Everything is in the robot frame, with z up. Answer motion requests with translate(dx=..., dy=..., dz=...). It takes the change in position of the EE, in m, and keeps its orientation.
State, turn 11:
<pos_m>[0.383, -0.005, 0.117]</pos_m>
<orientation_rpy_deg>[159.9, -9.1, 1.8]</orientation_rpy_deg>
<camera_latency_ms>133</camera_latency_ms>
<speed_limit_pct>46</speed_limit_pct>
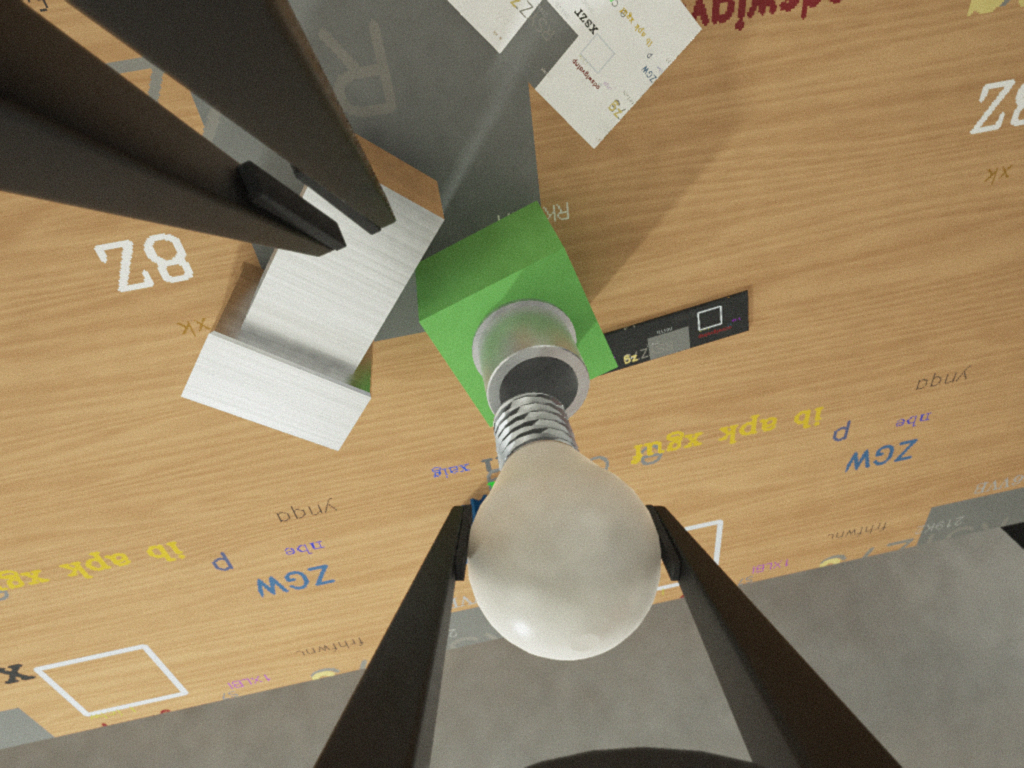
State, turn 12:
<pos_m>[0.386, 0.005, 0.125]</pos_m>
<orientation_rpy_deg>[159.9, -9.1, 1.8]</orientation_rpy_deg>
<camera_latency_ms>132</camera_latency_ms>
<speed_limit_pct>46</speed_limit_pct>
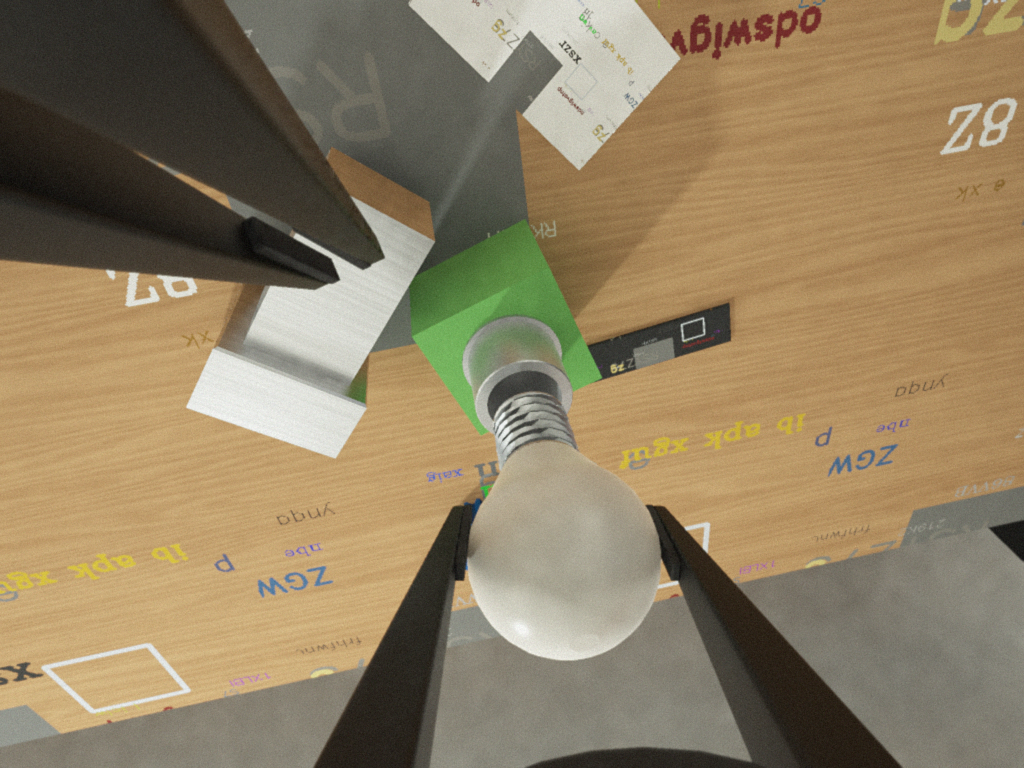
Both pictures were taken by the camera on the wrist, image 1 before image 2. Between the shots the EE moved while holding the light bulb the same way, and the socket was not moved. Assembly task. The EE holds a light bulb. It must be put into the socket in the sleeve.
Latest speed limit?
46%
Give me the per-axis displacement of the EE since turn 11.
[0.003, 0.010, 0.008]
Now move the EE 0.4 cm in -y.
translate(dx=0.000, dy=-0.004, dz=0.000)
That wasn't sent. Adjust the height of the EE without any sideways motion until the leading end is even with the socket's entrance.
translate(dx=0.000, dy=0.000, dz=-0.008)
